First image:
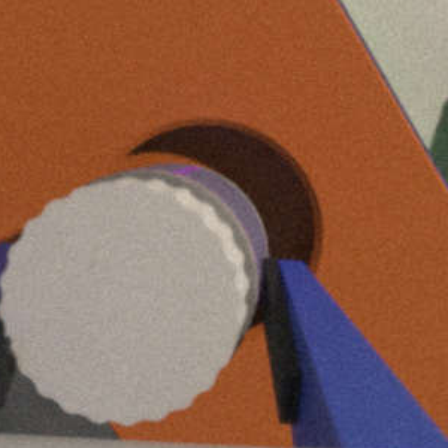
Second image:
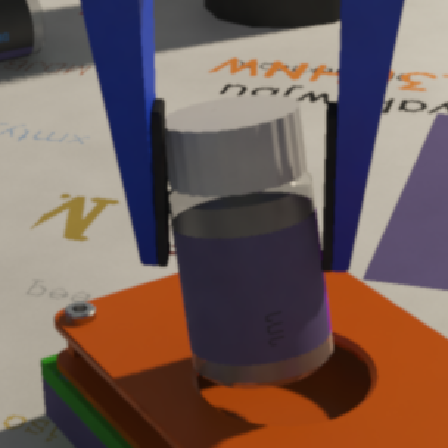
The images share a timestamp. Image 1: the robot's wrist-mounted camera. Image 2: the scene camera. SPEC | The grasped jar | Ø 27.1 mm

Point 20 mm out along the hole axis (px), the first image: (205, 274)
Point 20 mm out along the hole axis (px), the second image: (283, 282)

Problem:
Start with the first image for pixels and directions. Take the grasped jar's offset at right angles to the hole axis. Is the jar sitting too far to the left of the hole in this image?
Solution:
Yes

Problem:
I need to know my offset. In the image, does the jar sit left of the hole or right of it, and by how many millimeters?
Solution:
Left of it, 3.9 mm
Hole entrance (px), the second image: (283, 372)

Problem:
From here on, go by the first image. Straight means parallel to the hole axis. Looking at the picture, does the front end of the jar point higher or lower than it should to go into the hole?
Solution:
lower

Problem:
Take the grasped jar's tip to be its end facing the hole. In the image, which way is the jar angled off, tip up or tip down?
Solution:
Tip down
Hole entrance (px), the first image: (203, 237)
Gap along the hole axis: 0.33 cm
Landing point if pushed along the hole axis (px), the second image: (263, 377)
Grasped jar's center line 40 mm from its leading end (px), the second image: (236, 164)
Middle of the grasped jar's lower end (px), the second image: (263, 363)
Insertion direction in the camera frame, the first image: [-0.01, -0.27, 0.96]
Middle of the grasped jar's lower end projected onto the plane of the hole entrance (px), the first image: (178, 248)

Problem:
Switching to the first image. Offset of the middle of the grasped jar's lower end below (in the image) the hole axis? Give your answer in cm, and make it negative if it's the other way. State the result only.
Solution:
0.17
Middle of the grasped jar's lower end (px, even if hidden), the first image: (177, 254)

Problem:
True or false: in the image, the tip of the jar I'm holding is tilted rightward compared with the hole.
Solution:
True

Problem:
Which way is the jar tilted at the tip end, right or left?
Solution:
Right
